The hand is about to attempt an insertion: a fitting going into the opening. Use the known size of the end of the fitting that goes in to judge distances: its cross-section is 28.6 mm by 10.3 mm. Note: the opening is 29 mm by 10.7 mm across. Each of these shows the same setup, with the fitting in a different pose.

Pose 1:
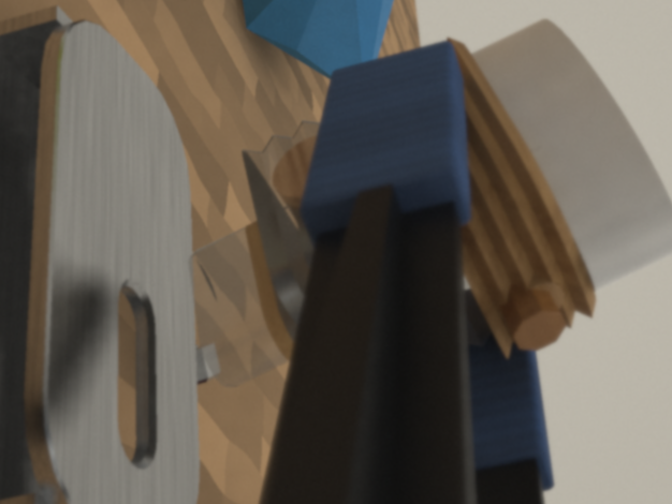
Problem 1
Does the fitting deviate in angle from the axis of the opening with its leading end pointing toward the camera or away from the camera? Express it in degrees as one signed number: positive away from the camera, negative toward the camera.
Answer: -6

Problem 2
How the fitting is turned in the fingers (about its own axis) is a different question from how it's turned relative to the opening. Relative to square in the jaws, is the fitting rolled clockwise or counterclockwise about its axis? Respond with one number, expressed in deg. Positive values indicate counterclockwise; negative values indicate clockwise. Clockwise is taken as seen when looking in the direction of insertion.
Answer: 13

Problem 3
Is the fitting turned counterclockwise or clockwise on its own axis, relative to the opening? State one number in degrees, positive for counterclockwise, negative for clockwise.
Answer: -19

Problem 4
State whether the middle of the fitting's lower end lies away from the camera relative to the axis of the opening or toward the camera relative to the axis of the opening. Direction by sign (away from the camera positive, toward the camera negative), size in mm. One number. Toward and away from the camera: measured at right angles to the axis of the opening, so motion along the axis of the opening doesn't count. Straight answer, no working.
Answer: 4
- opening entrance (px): (137, 370)
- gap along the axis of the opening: 12 mm

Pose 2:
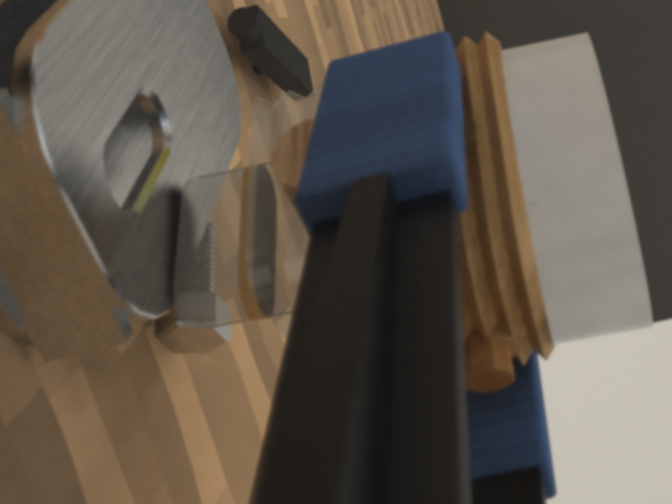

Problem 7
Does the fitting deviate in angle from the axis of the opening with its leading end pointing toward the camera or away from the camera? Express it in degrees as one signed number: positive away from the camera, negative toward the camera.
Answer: 0

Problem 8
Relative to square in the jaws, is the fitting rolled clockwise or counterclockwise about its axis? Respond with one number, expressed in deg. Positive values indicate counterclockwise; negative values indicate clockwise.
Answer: 24

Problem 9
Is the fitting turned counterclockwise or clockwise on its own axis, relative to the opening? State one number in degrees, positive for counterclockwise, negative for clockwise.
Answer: 24

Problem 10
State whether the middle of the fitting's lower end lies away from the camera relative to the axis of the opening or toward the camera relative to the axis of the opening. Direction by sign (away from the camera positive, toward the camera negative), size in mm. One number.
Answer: 7
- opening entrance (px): (140, 147)
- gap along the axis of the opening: 1 mm

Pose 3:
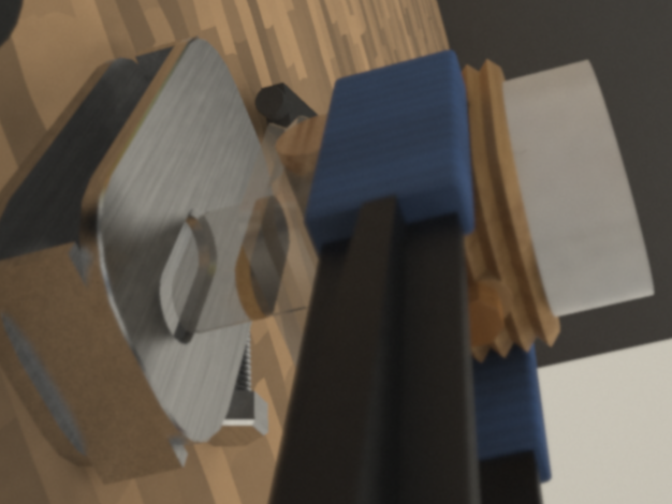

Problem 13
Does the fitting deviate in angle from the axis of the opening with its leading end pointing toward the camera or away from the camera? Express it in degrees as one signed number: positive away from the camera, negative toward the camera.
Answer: 0

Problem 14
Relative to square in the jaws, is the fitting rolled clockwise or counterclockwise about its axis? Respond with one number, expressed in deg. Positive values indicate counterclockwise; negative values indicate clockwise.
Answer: 0

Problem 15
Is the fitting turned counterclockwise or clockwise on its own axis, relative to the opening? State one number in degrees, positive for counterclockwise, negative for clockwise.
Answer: 0

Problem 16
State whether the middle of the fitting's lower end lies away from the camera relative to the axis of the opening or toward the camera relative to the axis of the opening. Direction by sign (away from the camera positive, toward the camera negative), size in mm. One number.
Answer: 0
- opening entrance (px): (190, 272)
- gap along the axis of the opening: 1 mm

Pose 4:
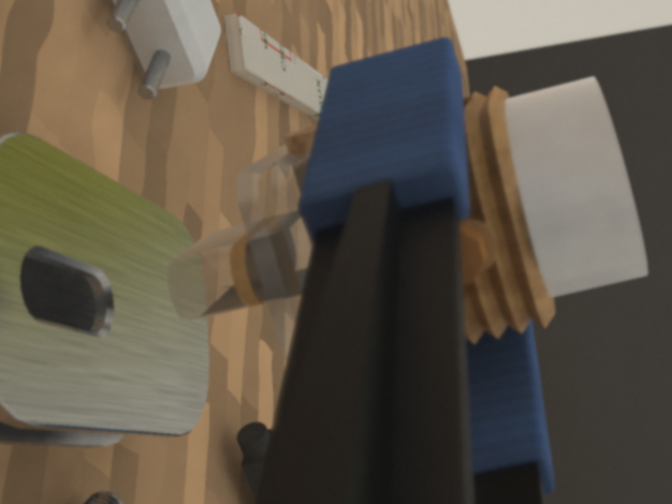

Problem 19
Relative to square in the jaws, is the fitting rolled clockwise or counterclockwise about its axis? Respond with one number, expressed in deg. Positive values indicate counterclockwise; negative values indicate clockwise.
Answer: -19

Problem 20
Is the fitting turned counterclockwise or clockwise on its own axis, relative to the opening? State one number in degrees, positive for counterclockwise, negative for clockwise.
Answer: 26

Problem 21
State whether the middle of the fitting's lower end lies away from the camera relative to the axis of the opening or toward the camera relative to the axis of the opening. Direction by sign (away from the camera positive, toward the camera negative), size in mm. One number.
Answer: 0
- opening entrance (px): (71, 293)
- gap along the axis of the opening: 23 mm

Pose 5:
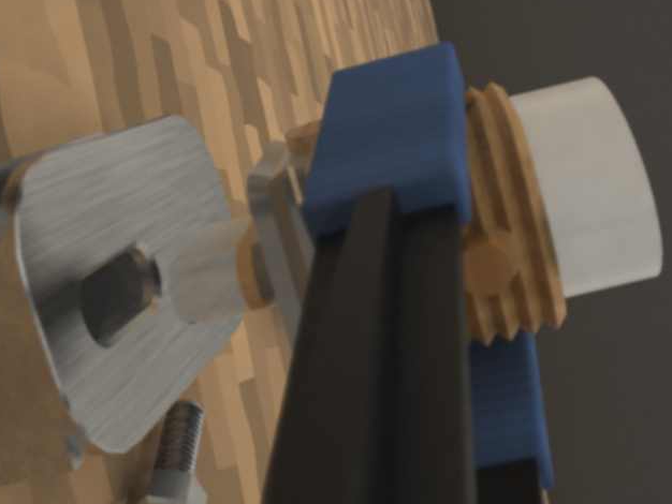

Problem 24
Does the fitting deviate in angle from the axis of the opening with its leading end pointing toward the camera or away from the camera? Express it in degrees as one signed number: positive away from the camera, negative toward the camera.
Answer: -6

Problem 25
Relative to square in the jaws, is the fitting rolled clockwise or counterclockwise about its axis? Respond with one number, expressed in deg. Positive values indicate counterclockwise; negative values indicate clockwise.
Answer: -14

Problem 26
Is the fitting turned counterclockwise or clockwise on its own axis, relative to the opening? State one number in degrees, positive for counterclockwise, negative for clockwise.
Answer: 5

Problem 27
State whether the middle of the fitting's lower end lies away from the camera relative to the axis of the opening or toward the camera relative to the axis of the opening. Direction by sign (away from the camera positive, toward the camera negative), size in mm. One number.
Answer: 0
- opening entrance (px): (124, 291)
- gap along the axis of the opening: 12 mm

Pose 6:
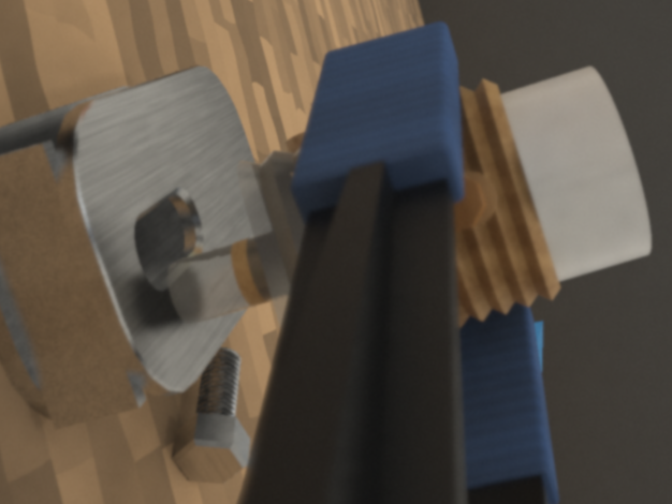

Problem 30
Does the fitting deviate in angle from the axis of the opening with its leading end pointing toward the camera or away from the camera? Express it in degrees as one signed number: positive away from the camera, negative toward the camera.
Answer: -2

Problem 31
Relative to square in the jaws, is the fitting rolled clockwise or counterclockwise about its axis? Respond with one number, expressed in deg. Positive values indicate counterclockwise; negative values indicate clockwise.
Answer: -32

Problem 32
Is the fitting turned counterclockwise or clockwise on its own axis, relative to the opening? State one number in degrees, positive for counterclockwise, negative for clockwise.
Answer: -15

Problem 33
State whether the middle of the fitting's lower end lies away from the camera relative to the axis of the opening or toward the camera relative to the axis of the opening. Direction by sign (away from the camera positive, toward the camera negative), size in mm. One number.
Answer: -1
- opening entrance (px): (171, 236)
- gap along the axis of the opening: 3 mm

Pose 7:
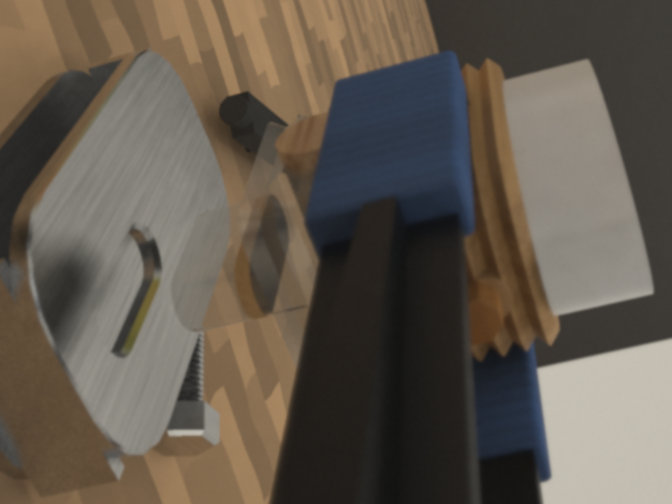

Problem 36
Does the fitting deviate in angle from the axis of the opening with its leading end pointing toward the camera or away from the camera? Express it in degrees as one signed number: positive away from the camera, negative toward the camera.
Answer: 0

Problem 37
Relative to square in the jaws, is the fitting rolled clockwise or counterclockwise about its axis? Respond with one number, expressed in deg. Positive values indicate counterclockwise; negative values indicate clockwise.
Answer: 0

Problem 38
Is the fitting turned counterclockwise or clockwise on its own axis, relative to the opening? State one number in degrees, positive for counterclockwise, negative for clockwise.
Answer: 0

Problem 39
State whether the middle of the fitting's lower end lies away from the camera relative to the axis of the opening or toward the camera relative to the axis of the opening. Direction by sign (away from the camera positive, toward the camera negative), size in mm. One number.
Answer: 0
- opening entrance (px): (131, 286)
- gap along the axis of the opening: 12 mm

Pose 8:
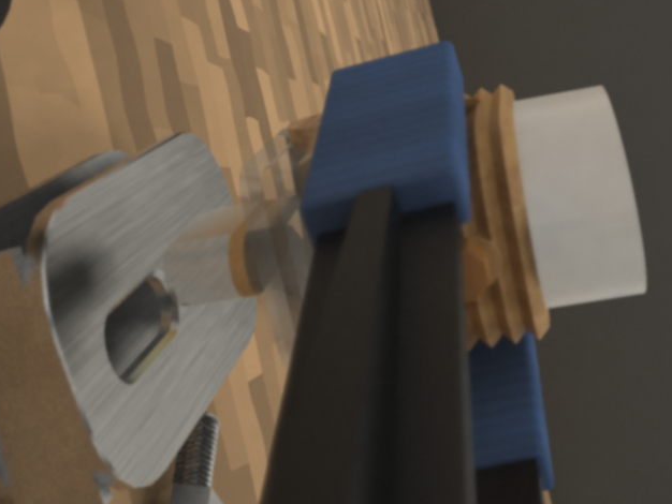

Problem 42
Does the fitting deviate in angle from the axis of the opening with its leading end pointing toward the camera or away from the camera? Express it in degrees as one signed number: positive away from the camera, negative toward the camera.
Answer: -1

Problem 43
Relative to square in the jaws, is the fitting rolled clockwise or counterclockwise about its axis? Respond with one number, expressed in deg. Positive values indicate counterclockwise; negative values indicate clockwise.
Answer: -15

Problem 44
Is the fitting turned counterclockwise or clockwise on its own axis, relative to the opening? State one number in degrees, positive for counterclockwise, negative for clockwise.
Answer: 1

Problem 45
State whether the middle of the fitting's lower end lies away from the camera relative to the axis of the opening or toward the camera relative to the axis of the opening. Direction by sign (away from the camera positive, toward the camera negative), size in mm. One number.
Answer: 0
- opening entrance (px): (144, 323)
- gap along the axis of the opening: 11 mm
